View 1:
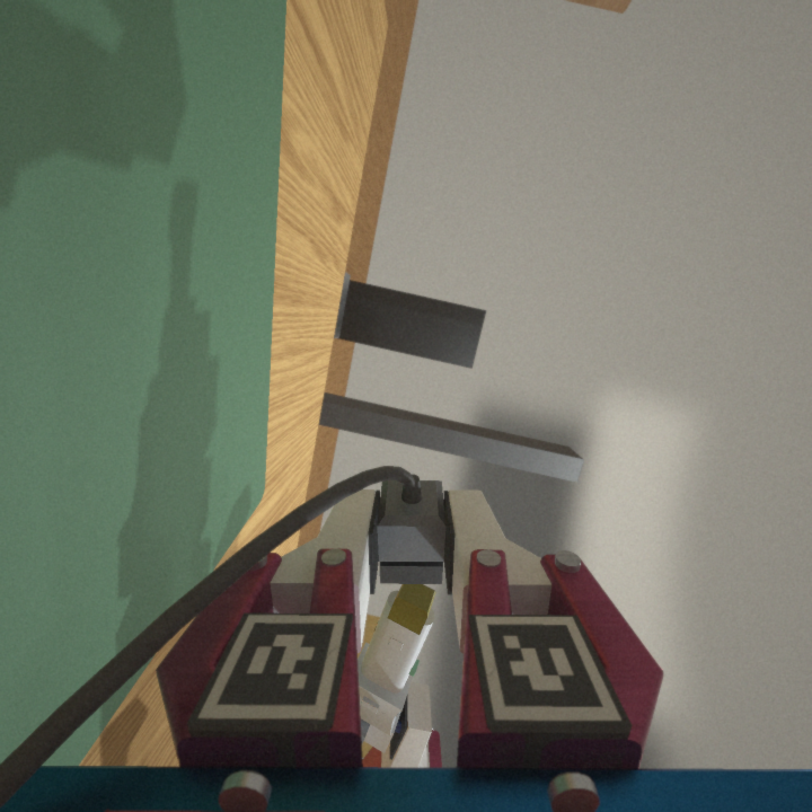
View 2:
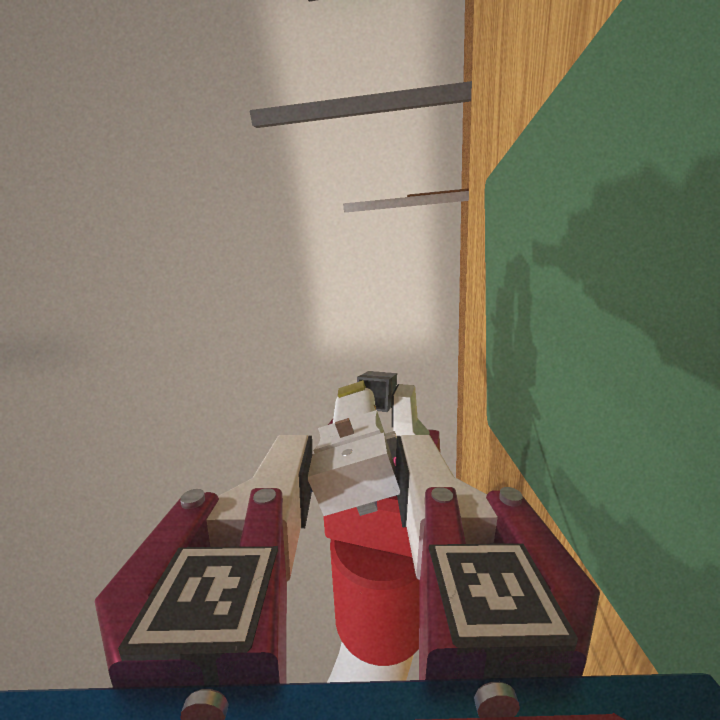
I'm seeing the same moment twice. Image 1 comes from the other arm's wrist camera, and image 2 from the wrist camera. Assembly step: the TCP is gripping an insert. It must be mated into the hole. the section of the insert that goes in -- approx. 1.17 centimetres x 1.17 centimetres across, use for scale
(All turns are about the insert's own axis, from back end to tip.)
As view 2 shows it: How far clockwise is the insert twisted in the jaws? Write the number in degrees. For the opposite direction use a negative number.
-19
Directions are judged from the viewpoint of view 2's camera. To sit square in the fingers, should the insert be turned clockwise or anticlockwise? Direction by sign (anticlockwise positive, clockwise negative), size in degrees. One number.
-19
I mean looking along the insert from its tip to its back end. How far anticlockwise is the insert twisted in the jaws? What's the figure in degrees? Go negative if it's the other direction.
-19
